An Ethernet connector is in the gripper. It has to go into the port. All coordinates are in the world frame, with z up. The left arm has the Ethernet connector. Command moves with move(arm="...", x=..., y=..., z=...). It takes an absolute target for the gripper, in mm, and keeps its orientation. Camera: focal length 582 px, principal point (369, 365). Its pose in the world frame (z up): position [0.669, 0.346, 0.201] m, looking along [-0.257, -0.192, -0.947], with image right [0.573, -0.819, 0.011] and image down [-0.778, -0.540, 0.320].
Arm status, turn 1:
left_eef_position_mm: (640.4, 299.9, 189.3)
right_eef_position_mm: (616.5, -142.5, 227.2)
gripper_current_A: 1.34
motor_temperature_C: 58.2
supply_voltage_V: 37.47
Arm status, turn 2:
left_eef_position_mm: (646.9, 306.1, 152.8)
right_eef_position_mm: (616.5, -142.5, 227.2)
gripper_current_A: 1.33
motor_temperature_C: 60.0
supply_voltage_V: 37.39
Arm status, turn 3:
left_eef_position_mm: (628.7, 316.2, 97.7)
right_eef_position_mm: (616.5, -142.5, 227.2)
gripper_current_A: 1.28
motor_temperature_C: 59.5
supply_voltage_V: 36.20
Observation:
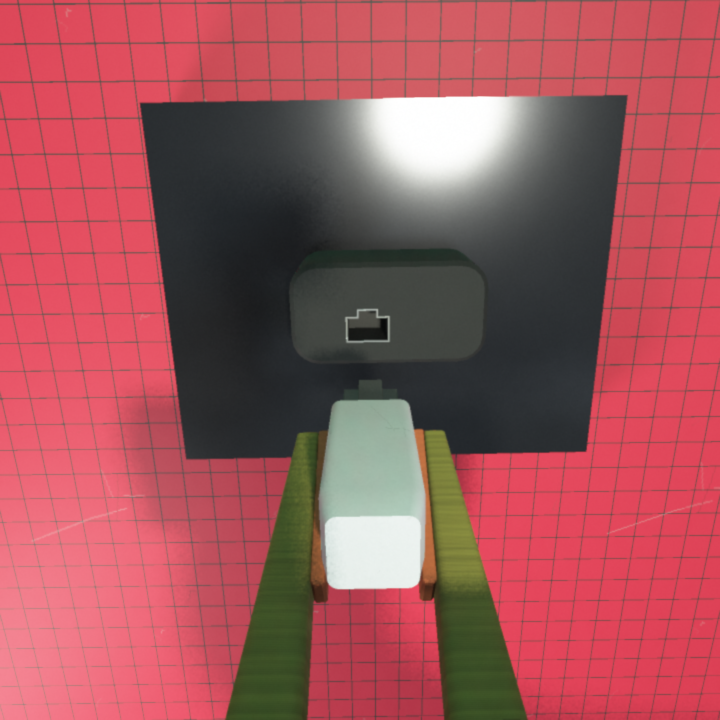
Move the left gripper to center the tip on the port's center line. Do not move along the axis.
move(arm="left", x=632.5, y=319.2, z=97.7)
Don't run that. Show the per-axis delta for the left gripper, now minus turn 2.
(-18.2, 10.1, -55.1)
